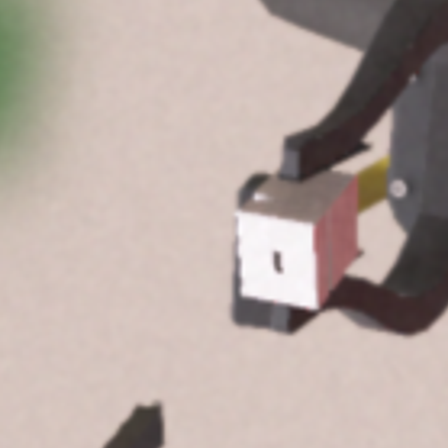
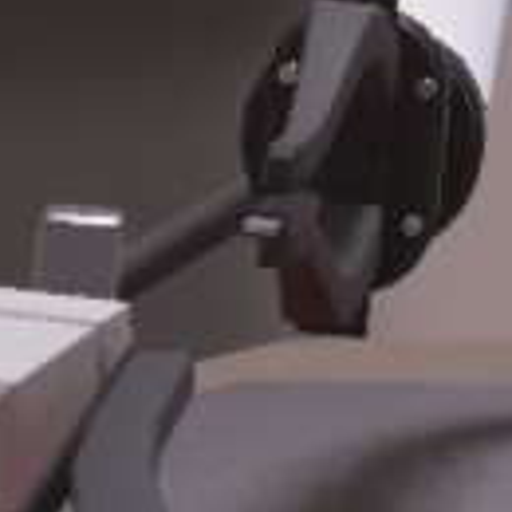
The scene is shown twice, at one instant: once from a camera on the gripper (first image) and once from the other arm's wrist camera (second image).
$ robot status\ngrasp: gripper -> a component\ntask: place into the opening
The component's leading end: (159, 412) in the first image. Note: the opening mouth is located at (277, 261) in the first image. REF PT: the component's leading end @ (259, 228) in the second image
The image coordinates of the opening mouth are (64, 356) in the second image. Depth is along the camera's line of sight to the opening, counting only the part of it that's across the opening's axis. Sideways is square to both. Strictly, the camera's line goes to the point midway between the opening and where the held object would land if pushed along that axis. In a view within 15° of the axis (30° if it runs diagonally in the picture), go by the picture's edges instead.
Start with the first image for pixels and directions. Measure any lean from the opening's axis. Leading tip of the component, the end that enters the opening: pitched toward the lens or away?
Away

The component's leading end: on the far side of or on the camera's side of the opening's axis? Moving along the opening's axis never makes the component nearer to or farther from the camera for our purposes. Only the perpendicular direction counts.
far side

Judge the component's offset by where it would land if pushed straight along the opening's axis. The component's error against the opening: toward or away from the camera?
Away

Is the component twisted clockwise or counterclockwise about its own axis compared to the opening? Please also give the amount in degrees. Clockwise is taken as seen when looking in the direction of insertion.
Hard to tell from this view: somewhere between 13° clockwise and 17° counterclockwise. I'd look again from closer, or from another side.

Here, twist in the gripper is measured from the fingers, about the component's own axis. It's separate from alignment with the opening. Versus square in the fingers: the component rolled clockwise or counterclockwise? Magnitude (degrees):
Unclear from this view: probably between 4° clockwise and 26° counterclockwise. I'd look again from closer, or from another side.
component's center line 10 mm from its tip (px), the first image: (140, 437)
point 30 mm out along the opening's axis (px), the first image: (205, 348)
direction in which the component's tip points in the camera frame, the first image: [0.00, -0.29, 0.96]
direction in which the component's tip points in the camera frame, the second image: [0.01, 0.02, -1.00]
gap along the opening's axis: 44.1 mm
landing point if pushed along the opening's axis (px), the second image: (90, 348)
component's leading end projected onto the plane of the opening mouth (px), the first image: (271, 276)

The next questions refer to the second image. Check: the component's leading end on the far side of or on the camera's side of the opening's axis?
camera's side
